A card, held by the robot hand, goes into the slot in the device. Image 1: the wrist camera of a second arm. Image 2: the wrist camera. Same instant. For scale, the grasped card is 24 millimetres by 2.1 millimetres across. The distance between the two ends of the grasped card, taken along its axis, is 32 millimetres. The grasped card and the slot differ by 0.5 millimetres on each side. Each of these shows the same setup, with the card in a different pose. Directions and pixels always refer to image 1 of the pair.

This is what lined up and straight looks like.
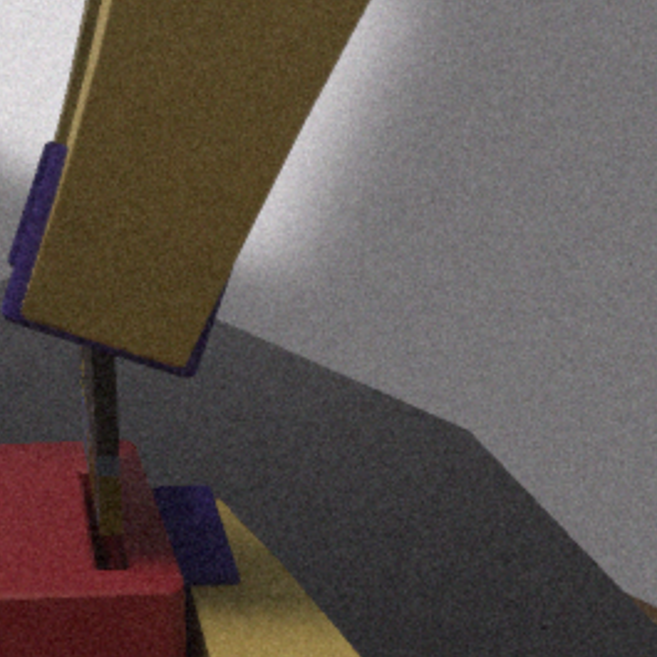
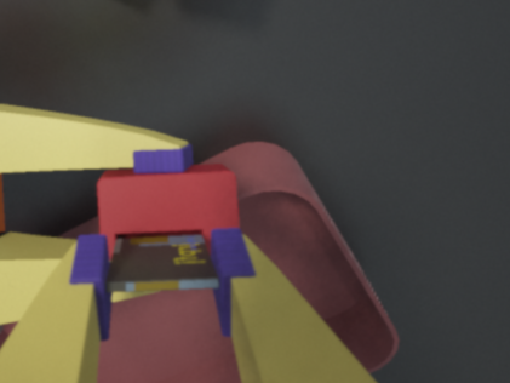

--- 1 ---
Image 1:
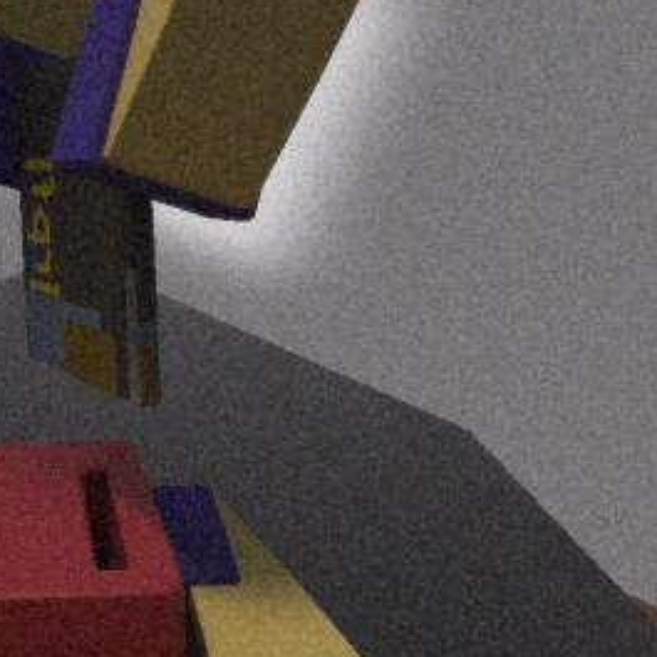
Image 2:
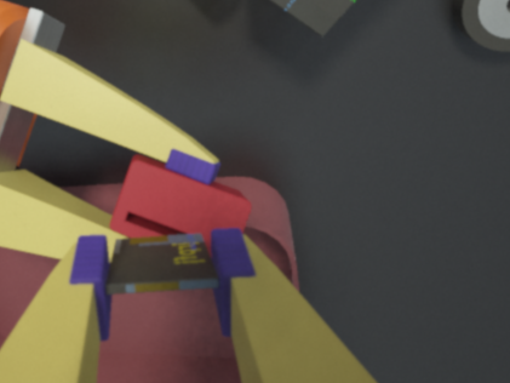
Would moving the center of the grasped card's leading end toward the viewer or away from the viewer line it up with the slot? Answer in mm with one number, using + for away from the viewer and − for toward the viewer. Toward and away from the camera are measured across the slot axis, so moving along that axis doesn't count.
+2.5
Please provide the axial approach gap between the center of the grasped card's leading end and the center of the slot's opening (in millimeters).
15.1 mm
